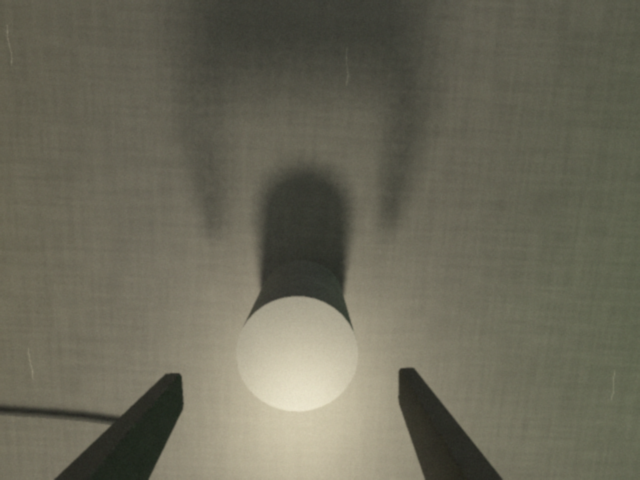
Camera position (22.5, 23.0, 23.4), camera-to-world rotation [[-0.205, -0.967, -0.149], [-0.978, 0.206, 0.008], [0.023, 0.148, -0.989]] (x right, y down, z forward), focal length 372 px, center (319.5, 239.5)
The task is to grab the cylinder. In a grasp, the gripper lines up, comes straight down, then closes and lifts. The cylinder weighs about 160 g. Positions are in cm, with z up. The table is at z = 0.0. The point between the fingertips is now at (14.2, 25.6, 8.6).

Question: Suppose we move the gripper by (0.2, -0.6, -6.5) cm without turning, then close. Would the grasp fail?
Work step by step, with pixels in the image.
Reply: Open fingertips: (228, 325) and (382, 322)
Their height above the table: 2.2 cm
Way in: clear.
The fingers overlap it by 5.7 cm from their tips.
Width at the pads: 5.3 cm
Once gripped, the pads press on it head-on.
Weight: about 160 g
Center of mass: (300, 322), 0.8 cm horizontally from the middle of where it's gripped
The pads can hold that.
Answer: No
